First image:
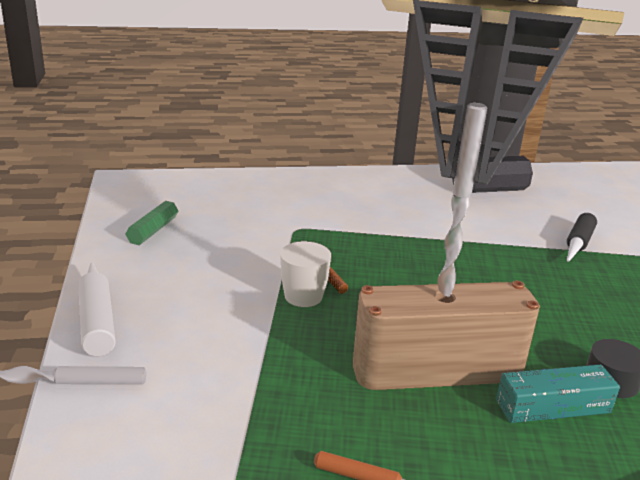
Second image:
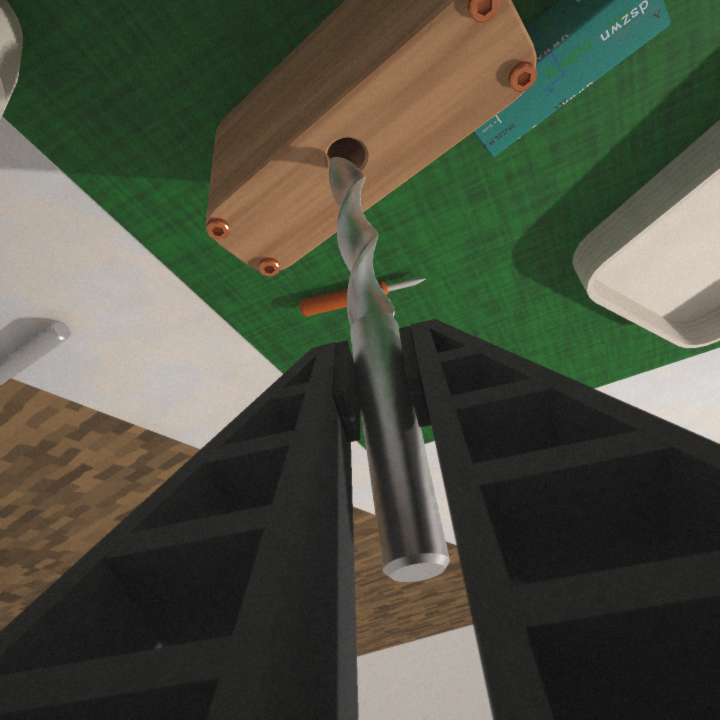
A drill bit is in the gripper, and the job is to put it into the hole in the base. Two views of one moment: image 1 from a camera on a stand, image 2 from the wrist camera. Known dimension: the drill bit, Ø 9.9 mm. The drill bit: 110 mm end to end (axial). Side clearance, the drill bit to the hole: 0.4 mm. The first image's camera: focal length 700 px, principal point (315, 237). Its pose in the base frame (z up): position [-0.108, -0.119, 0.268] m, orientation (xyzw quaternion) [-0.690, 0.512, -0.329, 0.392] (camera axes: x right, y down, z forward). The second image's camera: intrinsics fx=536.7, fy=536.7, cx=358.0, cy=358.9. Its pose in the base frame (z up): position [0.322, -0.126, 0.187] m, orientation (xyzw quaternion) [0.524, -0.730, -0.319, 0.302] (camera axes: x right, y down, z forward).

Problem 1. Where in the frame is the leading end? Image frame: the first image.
(444, 292)
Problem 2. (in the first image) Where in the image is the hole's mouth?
(445, 296)
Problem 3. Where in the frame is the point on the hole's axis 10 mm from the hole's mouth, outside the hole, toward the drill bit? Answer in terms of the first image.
(447, 282)
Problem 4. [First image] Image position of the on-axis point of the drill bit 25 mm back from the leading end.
(451, 253)
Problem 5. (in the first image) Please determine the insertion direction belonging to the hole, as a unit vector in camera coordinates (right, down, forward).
[-0.05, 0.88, 0.48]
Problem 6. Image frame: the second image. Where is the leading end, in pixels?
(345, 167)
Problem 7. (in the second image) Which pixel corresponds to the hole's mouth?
(346, 157)
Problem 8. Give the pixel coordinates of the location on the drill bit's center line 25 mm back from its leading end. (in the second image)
(355, 222)
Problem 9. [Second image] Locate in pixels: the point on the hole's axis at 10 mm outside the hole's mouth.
(349, 178)
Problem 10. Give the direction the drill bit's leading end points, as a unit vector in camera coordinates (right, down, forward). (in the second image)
[-0.11, -0.77, 0.63]
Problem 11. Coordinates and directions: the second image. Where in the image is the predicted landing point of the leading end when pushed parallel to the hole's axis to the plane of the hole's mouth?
(344, 160)
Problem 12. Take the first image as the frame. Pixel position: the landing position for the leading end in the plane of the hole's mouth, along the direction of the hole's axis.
(443, 297)
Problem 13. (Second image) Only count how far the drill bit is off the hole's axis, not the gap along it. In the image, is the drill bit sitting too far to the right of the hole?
No
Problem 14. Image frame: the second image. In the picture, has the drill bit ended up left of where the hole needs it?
Yes
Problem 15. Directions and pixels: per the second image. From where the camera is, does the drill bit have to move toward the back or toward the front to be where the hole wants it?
front
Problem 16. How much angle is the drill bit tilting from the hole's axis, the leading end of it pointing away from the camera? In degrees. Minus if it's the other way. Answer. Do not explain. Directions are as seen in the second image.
1.4
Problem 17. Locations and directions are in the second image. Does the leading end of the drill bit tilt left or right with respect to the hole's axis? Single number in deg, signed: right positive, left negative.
-0.4
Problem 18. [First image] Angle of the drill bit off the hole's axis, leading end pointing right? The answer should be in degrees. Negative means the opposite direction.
-0.6
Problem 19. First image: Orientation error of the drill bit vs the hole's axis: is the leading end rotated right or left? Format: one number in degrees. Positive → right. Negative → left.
-0.6
